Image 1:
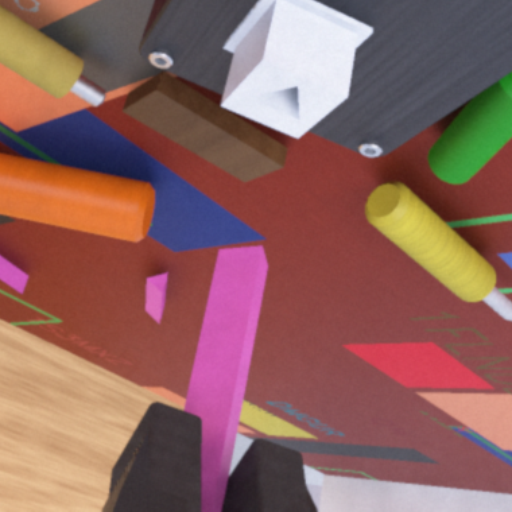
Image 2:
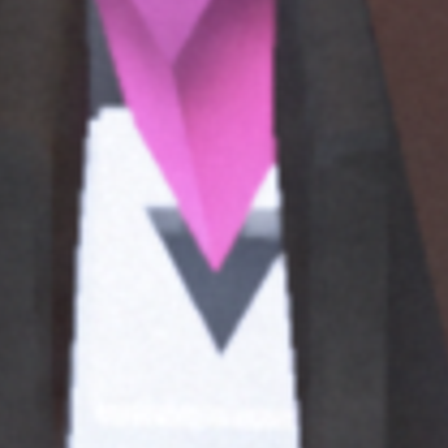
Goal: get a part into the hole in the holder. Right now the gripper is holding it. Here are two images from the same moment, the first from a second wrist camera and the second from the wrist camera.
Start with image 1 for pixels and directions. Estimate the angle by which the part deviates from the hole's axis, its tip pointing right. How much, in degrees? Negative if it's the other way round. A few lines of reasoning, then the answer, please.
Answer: Tip at [249, 253]
30 mm back along its center line: [212, 441]
If it were straight, that would be at [211, 440]
The difference has a component of 1.6 px right
At about 6.75 px/mm, that's 1.6 / 6.75 = 0.2 mm
Its tail end leans asin(0.2 / 30) = 0° that way
=> 0
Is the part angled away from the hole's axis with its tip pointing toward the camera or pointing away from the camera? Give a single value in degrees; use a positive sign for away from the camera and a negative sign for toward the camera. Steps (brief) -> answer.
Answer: If it were straight, the part would be seen about 68° from end-on
It's seen about 70° from end-on
Its tail end leans 70 - 68 = 2° away from the camera, so its tip points toward the camera
=> -2
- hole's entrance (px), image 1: [281, 101]
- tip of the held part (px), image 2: [215, 174]
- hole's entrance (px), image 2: [223, 256]
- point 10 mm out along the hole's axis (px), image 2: [220, 233]
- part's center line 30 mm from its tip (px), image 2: [189, 32]
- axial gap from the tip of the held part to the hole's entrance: 31.3 mm
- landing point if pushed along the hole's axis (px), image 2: [223, 255]
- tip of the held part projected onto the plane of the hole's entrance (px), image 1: [281, 101]
